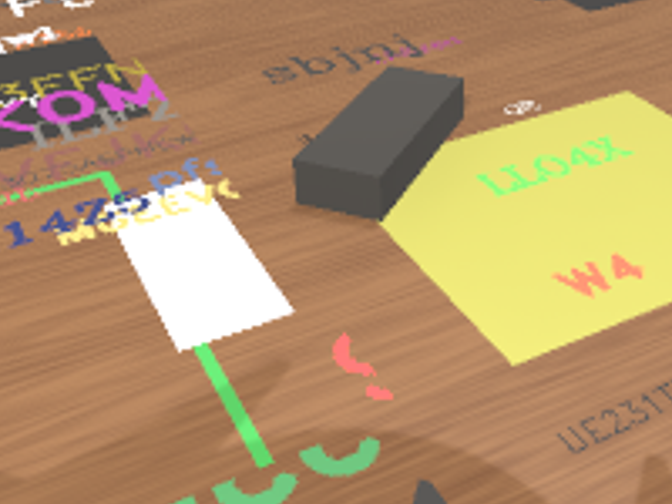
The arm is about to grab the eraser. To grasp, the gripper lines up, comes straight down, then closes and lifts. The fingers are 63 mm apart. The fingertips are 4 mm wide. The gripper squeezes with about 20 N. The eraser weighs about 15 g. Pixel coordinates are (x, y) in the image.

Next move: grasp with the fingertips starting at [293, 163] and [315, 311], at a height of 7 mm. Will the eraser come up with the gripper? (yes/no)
no
